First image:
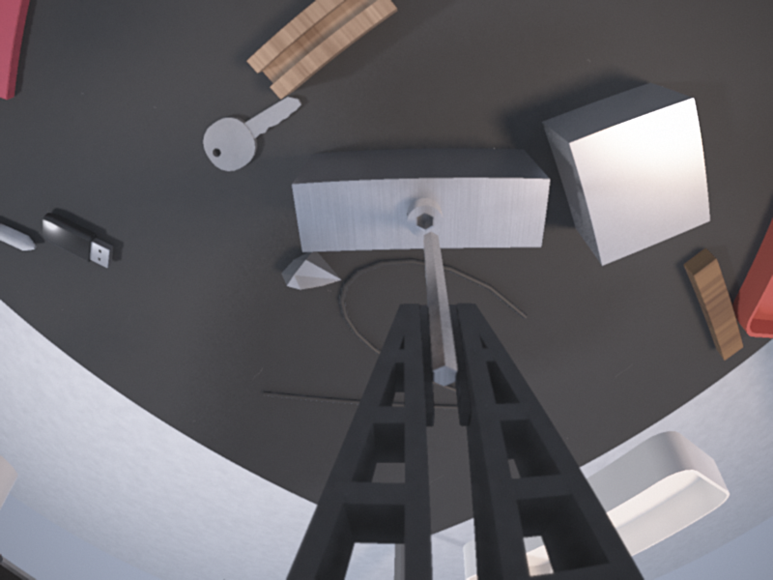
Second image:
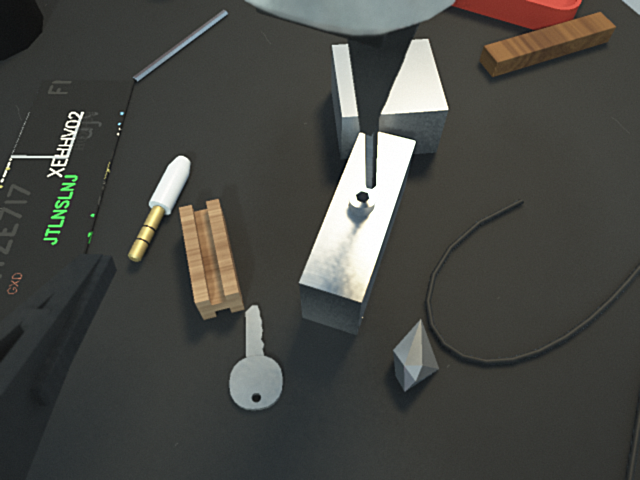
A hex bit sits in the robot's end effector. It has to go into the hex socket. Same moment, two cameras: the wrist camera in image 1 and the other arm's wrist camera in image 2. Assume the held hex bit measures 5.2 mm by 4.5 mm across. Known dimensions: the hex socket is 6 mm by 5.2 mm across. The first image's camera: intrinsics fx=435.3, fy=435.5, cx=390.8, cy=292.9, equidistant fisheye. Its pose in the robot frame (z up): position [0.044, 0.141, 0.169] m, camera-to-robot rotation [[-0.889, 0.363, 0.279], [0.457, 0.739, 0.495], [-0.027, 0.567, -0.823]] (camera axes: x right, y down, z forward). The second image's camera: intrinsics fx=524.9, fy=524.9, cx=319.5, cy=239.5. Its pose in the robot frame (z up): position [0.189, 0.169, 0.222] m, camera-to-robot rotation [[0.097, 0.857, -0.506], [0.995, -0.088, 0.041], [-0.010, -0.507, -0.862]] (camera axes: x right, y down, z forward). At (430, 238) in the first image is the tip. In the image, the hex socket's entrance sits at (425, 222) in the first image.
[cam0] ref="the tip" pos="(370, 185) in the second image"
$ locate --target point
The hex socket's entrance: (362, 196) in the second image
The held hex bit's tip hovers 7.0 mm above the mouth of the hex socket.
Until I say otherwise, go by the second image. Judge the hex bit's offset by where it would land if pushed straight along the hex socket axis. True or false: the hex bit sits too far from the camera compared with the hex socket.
True
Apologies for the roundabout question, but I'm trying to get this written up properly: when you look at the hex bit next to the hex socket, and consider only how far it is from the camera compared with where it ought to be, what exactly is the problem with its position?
It's too far from the camera
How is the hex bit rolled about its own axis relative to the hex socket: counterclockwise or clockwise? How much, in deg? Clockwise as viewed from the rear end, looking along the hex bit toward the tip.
1° clockwise
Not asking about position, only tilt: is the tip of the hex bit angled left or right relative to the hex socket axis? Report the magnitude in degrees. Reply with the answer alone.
4° right
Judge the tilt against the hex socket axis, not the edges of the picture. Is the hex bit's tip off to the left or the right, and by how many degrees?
The right, 4°
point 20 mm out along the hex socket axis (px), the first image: (428, 252)
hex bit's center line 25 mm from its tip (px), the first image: (435, 277)
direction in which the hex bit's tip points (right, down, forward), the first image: [0.04, -0.52, 0.86]
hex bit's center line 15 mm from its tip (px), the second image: (371, 161)
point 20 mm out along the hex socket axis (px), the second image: (365, 166)
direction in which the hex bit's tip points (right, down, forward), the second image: [0.07, 0.52, 0.85]
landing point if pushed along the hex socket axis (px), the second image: (369, 195)
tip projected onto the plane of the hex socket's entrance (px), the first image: (429, 228)
